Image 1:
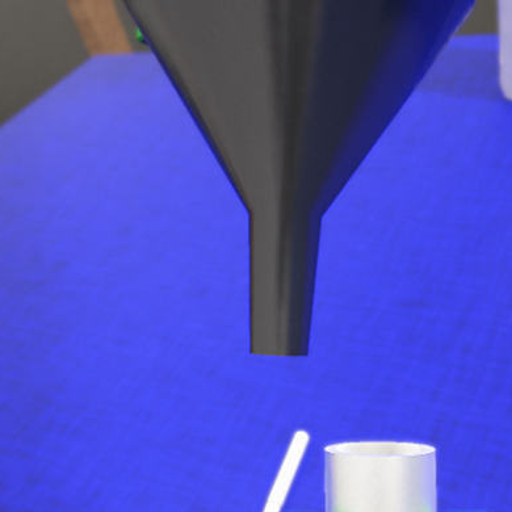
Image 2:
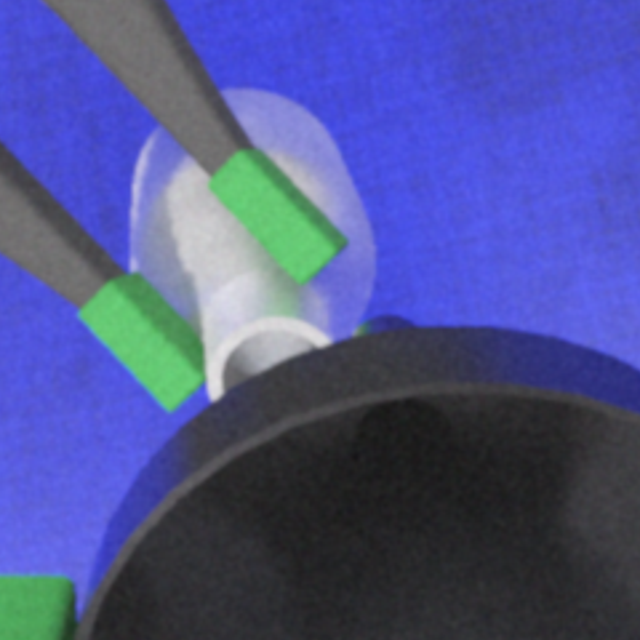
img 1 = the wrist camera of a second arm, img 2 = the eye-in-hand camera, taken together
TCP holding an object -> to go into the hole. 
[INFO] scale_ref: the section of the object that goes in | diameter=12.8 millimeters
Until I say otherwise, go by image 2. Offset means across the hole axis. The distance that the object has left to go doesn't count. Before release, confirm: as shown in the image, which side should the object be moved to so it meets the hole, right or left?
Left

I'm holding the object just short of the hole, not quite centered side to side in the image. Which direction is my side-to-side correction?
Leftward.

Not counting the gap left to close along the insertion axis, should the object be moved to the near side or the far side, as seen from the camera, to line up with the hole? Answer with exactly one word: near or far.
far

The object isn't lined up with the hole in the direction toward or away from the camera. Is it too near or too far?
Too near

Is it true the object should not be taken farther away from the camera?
No

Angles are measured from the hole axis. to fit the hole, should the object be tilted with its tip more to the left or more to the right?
left
